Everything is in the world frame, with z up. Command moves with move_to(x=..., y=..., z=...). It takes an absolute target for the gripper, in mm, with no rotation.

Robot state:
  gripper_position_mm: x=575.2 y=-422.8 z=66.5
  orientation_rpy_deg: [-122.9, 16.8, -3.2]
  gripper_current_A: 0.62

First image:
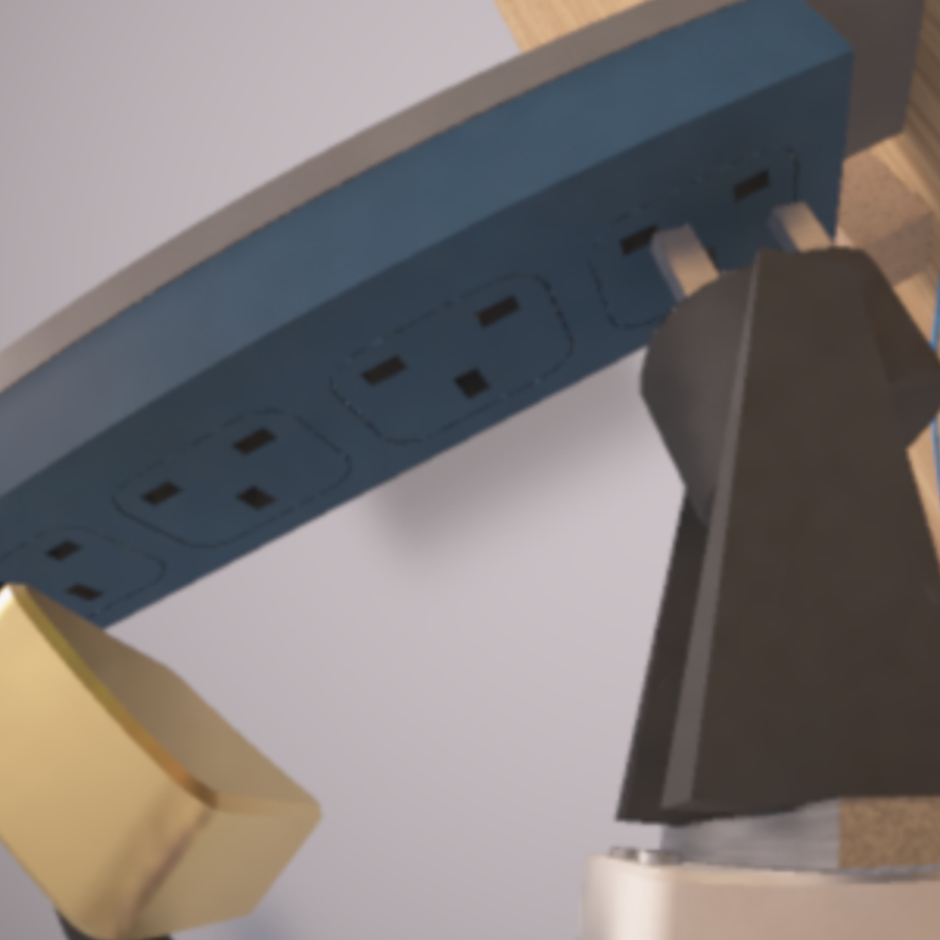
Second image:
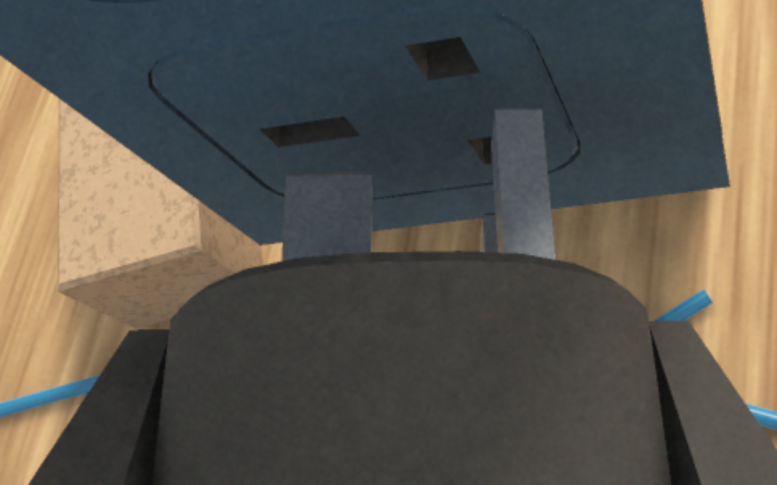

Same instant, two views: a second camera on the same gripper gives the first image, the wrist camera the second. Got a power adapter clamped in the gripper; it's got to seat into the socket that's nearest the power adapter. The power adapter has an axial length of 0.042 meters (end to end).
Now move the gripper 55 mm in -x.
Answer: move_to(x=520.2, y=-422.8, z=66.5)
